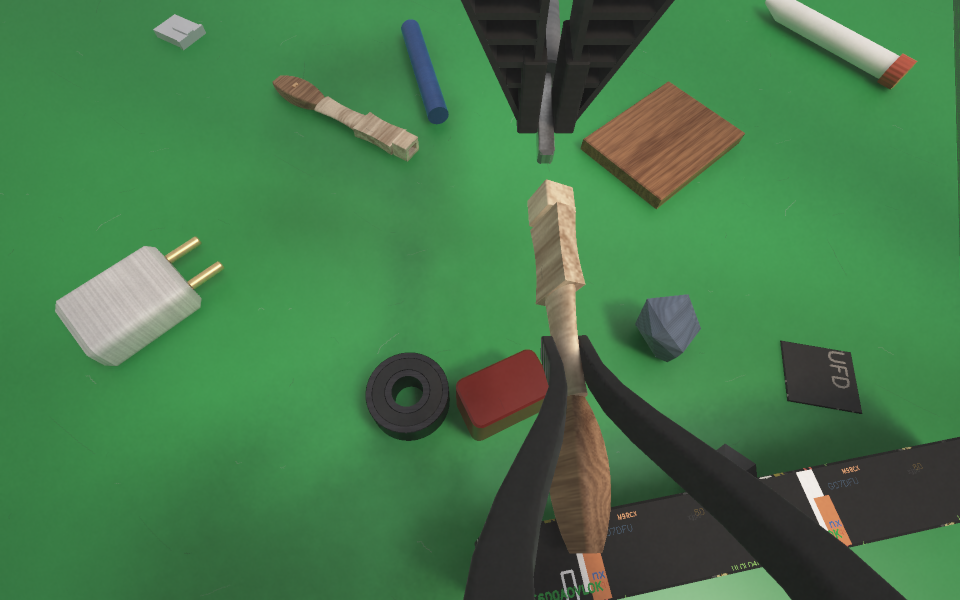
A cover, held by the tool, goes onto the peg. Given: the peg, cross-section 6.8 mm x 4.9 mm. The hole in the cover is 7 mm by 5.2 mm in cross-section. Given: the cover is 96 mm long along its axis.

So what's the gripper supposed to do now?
Swing the cover's back end 2.5° left and 9.2° to the far side, pivoting on its leading end. Twist it 24.9° counterclockwise, as seen from its back end. Shift the cover 0.7 mm left and 2.1 mm to the far side. Then guide it straight on.
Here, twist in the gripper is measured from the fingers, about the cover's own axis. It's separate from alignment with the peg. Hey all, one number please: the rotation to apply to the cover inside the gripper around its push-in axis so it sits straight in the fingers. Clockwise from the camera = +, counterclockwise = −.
-24.9°
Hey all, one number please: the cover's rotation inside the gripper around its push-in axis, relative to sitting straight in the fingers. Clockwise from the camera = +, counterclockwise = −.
24.9°
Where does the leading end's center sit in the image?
[549, 194]
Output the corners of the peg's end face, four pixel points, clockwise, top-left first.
[540, 153], [553, 153], [550, 164], [538, 164]
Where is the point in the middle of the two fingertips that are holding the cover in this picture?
[562, 345]
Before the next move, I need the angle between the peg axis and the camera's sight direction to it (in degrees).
56.8°
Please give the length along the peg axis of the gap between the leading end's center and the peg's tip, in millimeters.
13.5 mm
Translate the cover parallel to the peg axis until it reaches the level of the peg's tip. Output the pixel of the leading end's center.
[547, 155]
